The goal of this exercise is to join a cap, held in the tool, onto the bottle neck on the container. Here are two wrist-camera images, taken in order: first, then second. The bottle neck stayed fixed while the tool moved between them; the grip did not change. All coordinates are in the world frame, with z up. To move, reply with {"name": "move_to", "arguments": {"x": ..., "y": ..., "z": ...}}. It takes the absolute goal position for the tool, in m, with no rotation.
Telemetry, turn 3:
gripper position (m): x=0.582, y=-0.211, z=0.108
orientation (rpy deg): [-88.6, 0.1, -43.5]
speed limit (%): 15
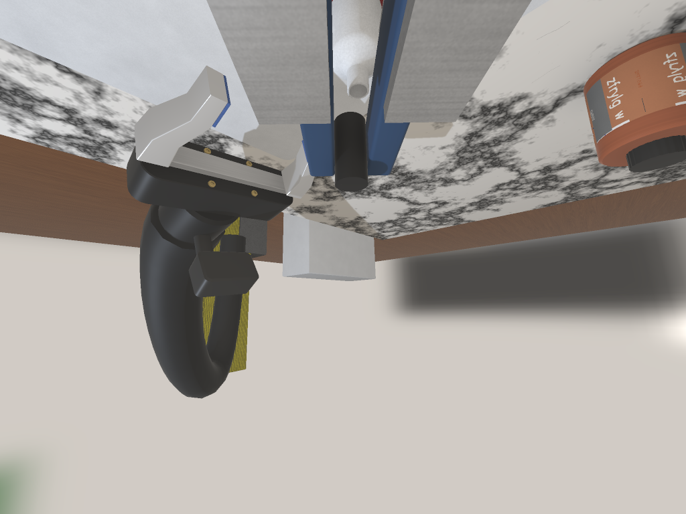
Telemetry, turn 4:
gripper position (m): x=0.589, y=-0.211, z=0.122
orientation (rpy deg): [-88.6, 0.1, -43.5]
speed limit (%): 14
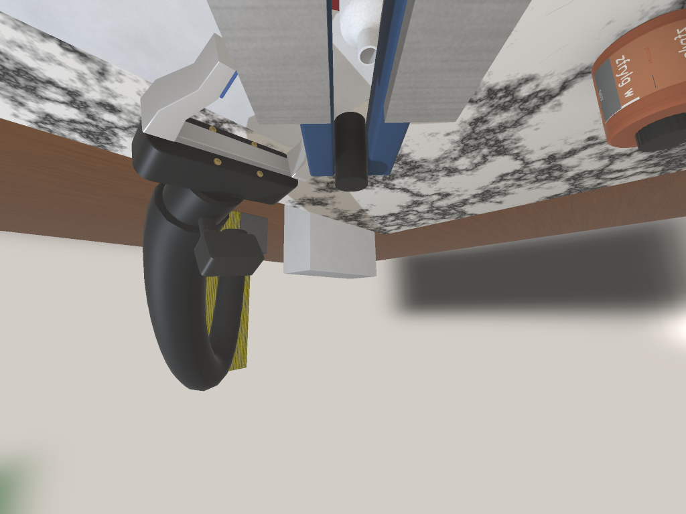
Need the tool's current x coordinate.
0.589 m
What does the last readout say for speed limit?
14%
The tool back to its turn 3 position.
{"name": "move_to", "arguments": {"x": 0.582, "y": -0.211, "z": 0.108}}
